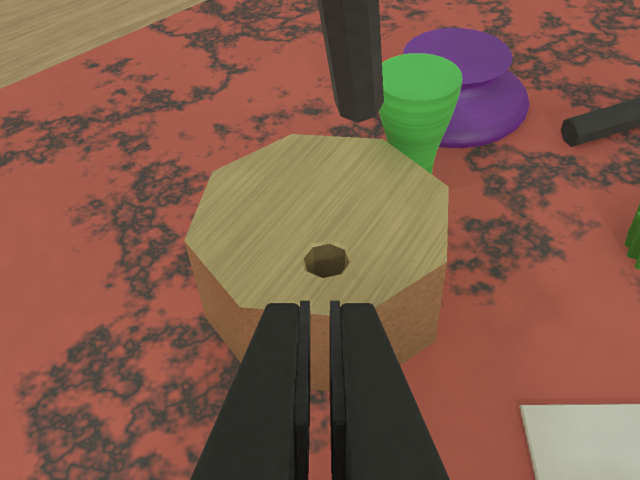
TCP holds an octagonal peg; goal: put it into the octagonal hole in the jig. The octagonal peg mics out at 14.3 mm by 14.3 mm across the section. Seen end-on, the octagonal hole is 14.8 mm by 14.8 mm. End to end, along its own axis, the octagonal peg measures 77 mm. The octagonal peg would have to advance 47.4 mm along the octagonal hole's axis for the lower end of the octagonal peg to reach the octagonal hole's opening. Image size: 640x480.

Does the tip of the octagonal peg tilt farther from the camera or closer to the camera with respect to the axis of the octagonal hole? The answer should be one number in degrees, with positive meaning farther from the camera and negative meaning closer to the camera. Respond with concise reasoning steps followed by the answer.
If it were straight, the octagonal peg would be seen about 56° from end-on
It's seen about 34° from end-on
Its tail end leans 56 - 34 = 22° closer to the camera, so its tip points farther from the camera
Final answer: 22
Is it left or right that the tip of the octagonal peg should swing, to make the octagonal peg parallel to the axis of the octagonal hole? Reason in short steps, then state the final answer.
Tip at (359, 103)
30 mm back along its center line: (352, 40)
If it were straight, that would be at (359, 12)
The difference has a component of 8.1 px left
At about 3.64 px/mm, that's 8.1 / 3.64 = 2.2 mm
Its tail end leans asin(2.2 / 30) = 4° that way, so its tip points right
Final answer: left
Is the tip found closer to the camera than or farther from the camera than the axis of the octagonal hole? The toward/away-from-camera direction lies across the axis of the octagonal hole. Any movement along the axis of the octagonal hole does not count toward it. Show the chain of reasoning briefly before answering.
Tip at (359, 103), octagonal hole at (326, 258)
Gap along the axis ≈ 47.4 mm
Pushed straight in, it lands at (359, 212)
Its miss has a component of 44.6 px farther from the camera
Scale that way ≈ 2.01 px/mm
Offset = 44.6 / 2.01 = 22.2 mm
Final answer: farther
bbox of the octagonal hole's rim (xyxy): [303, 242, 348, 275]
